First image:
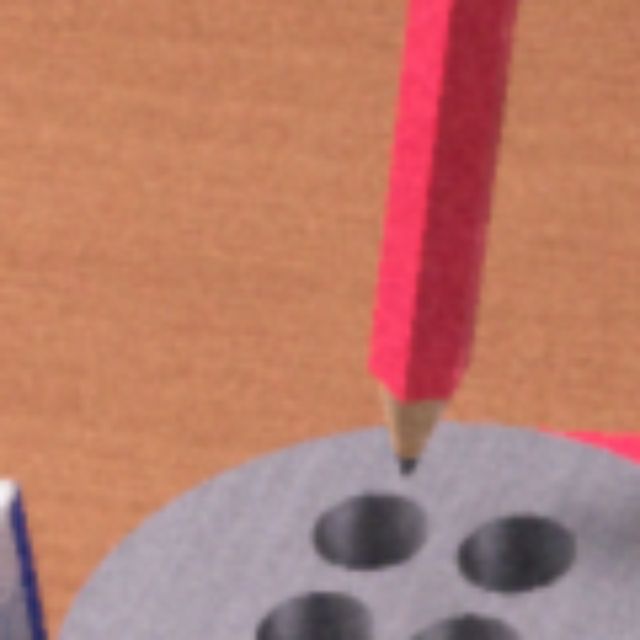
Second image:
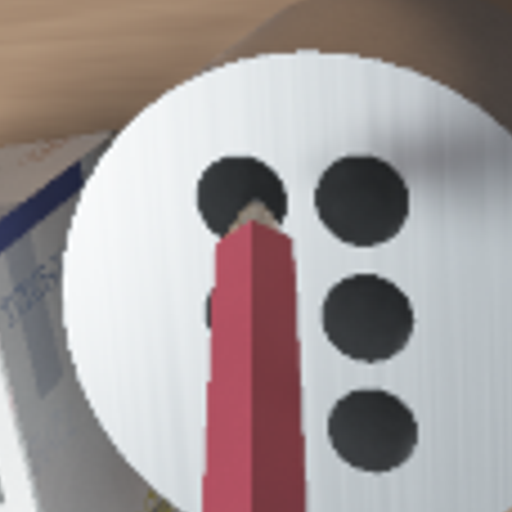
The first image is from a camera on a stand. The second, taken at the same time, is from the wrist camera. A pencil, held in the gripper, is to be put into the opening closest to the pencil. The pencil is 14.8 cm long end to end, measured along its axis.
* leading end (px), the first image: (406, 473)
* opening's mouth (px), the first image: (371, 531)
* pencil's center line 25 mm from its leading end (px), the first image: (425, 317)
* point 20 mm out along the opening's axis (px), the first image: (350, 380)
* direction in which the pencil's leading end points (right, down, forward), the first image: [-0.15, 0.66, 0.73]
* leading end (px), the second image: (256, 200)
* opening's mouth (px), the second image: (241, 200)
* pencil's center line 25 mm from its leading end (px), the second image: (256, 289)
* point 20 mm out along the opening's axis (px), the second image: (198, 246)
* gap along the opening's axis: 6.9 mm
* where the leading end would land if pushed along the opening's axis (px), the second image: (269, 185)
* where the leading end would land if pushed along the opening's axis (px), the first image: (413, 525)
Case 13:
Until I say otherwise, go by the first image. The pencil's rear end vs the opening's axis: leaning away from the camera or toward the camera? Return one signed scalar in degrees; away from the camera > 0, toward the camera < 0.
-13
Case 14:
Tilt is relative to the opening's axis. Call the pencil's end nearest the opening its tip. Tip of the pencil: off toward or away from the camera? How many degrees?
Away, 13°
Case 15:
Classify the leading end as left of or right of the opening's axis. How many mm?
4.3 mm right
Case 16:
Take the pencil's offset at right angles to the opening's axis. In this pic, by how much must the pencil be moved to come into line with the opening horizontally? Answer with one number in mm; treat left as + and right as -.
+4.3 mm
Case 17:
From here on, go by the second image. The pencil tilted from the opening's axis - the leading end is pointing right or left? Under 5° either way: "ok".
left
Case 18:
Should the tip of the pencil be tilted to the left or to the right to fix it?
The tip should be tilted to the right.
